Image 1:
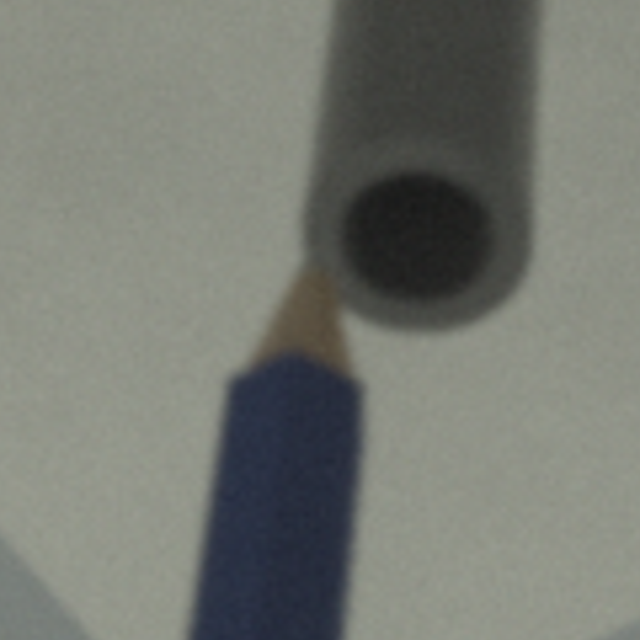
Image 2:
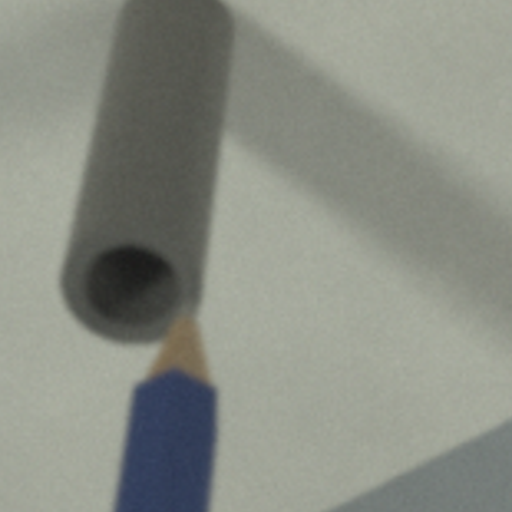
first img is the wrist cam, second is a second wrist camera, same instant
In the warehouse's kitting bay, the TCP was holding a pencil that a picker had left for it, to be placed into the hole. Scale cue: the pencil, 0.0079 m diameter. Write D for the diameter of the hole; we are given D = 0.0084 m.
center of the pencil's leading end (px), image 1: (317, 248)
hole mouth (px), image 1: (416, 237)
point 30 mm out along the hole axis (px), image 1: (384, 599)
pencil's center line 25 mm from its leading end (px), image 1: (279, 545)
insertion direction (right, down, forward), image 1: [0.11, -0.44, 0.89]
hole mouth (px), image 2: (131, 285)
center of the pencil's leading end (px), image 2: (189, 305)
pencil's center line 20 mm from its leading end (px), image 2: (170, 449)
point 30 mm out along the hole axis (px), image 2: (93, 507)
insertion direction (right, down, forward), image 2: [0.11, -0.44, 0.89]
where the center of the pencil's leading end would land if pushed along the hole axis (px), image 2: (191, 292)
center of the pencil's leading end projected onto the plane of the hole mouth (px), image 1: (320, 227)

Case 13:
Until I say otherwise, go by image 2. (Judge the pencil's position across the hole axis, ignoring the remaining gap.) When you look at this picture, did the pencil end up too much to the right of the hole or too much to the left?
right

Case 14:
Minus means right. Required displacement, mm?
5.2 mm

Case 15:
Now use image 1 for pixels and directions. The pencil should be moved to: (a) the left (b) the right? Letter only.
b

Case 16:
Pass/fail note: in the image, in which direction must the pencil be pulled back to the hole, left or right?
Right
